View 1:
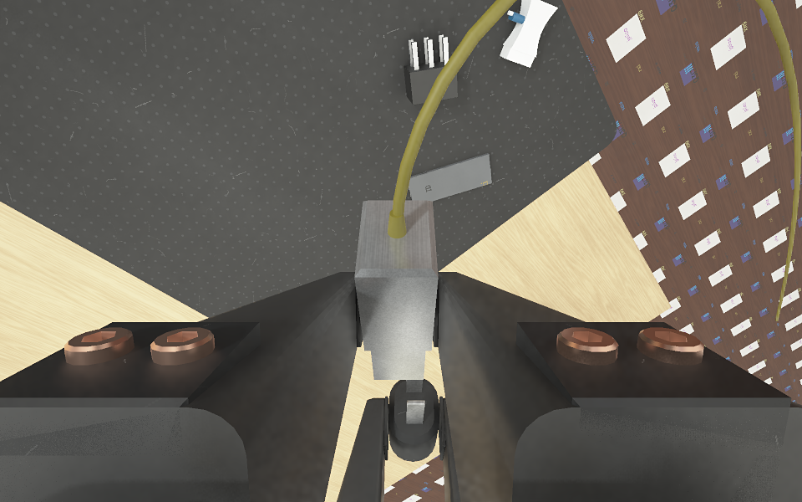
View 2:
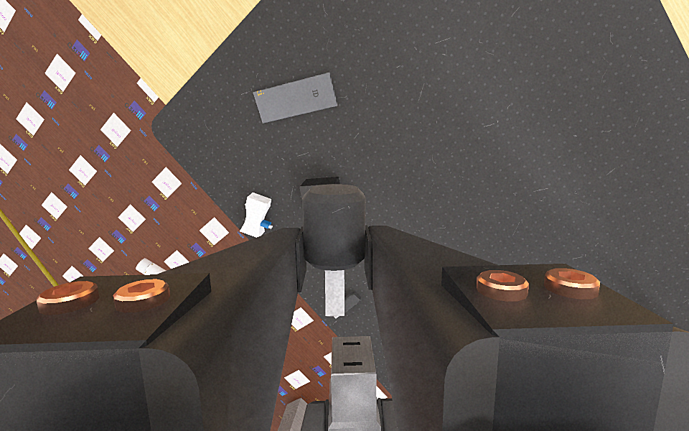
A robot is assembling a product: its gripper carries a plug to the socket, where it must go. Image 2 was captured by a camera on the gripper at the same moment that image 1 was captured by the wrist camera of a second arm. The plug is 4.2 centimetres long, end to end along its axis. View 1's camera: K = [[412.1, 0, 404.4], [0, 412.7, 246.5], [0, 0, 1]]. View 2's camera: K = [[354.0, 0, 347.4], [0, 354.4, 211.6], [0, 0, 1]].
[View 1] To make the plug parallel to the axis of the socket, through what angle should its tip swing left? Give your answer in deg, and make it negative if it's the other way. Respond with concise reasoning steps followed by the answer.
Tip at (415, 385)
30 mm back along its center line: (413, 418)
If it were straight, that would be at (414, 418)
The difference has a component of 1.2 px left
At about 2.39 px/mm, that's 1.2 / 2.39 = 0.5 mm
Its rear end leans asin(0.5 / 30) = 1° that way, so its tip points right
Final answer: 1

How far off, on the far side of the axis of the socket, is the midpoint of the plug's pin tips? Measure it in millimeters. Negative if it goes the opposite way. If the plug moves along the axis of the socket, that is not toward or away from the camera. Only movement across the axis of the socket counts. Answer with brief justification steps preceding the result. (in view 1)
View 1: tip at (415, 385), socket at (399, 347)
View 2: tip at (335, 306), socket at (352, 353)
Let g be the gap along the axis, d the offset away from view 1's camera, and s the offset to the right in view 1
s ≈ 5.9 mm
In view 1 it looks 13.6 mm out along the axis: 0.51 g - 0.86 d + 0.04 s = 13.6
In view 2 it looks 15.4 mm out along the axis: 0.83 g + 0.56 d - 0.02 s = 15.4
Solving: g = 20.8 mm, d = -3.2 mm
Final answer: -3.2

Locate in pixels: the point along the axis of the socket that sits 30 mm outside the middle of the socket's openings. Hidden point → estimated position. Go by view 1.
(399, 387)

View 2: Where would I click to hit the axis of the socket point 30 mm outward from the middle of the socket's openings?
(351, 278)

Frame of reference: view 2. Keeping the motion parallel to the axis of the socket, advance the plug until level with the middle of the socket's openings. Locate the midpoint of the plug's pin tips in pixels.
(336, 359)

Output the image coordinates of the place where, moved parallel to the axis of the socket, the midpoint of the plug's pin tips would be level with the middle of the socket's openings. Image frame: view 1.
(416, 356)

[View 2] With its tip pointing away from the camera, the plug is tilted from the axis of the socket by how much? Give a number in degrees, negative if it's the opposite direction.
0
